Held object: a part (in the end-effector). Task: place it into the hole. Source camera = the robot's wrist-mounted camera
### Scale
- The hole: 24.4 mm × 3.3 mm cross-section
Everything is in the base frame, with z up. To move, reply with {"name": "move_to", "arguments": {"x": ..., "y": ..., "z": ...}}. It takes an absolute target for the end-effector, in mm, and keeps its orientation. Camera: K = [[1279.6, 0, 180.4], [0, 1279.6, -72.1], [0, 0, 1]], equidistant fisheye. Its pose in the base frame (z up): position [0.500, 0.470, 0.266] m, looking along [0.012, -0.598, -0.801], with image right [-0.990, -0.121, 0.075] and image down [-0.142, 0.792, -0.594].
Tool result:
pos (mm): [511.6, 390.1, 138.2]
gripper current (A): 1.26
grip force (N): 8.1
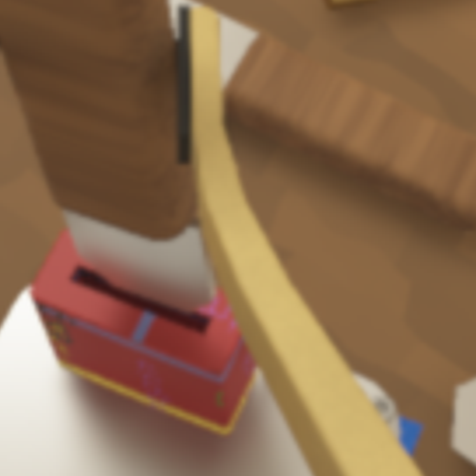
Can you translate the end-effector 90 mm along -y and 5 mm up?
{"name": "move_to", "arguments": {"x": 511.6, "y": 300.1, "z": 143.2}}
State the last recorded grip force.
8.1 N
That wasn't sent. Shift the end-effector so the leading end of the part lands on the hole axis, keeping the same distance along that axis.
{"name": "move_to", "arguments": {"x": 514.0, "y": 389.2, "z": 137.8}}
